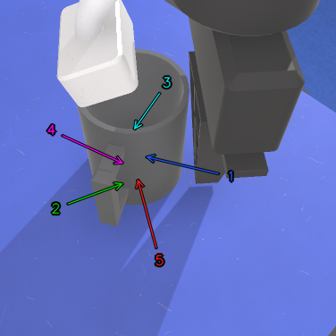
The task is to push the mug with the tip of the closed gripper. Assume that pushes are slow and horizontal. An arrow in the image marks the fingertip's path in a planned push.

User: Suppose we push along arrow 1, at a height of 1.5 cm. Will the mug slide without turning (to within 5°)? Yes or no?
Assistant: No
